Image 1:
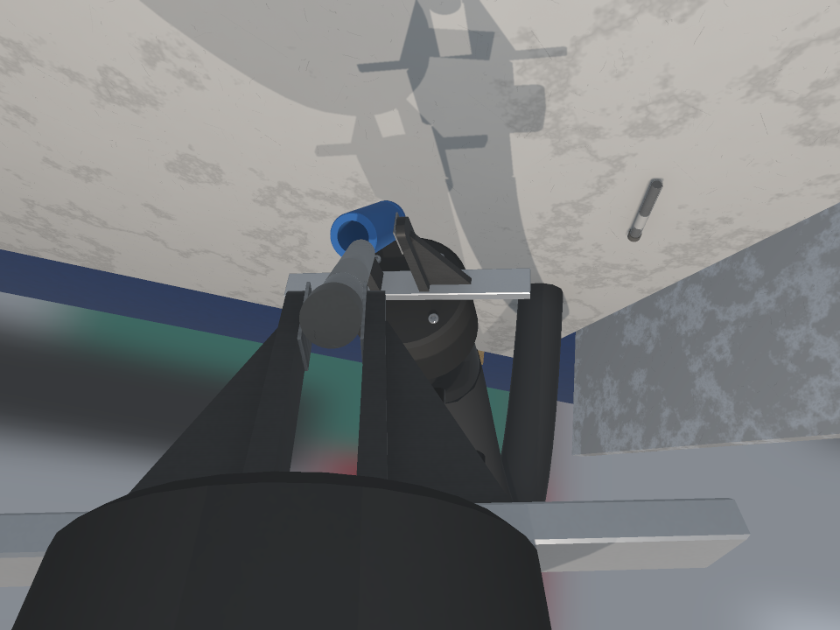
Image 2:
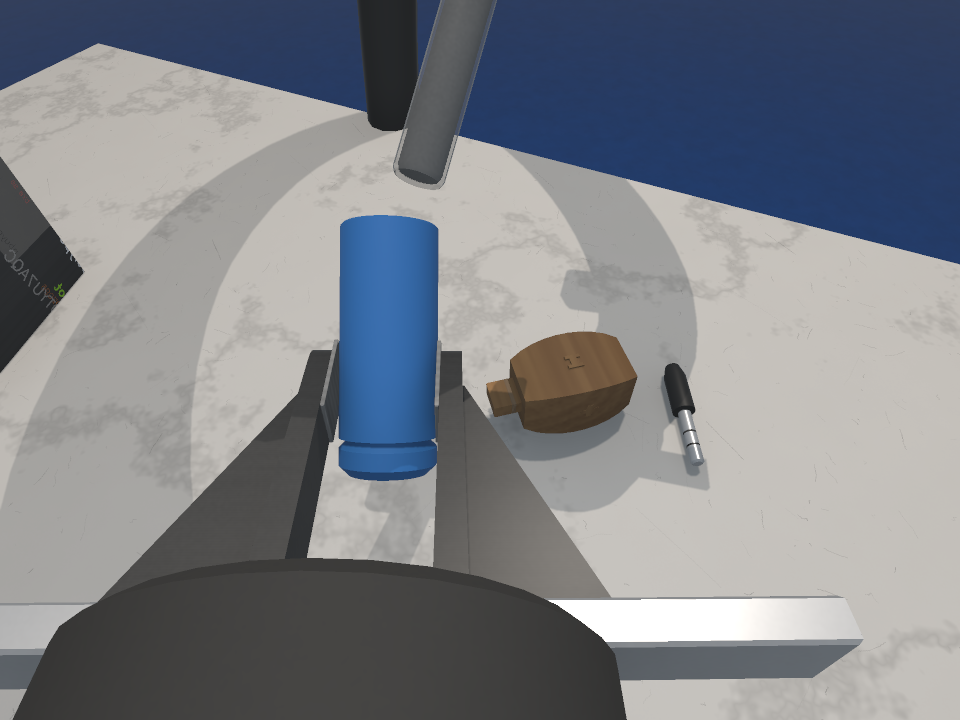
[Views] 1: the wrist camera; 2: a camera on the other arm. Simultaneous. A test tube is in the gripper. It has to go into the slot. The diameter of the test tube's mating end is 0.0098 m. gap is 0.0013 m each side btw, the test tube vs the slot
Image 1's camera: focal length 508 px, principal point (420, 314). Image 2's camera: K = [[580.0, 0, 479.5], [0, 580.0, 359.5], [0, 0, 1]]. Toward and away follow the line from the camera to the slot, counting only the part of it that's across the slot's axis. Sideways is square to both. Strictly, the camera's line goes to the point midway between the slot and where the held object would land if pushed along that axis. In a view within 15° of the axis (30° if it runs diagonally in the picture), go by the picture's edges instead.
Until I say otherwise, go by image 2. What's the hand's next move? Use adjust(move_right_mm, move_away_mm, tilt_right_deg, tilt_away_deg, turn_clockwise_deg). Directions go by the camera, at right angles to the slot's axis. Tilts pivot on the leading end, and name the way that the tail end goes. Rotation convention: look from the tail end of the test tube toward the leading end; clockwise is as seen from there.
adjust(-5.0, 4.9, -15, 0, 0)
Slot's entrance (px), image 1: (353, 237)
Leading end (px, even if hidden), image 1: (361, 252)
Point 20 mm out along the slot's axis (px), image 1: (332, 247)
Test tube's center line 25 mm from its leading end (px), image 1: (355, 264)
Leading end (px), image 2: (417, 179)
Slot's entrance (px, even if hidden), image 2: (390, 226)
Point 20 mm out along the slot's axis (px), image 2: (390, 120)
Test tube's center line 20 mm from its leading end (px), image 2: (447, 75)
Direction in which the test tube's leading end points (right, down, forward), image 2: [-0.27, 0.96, -0.04]
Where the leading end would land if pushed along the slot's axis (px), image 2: (417, 221)
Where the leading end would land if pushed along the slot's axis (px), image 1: (368, 248)
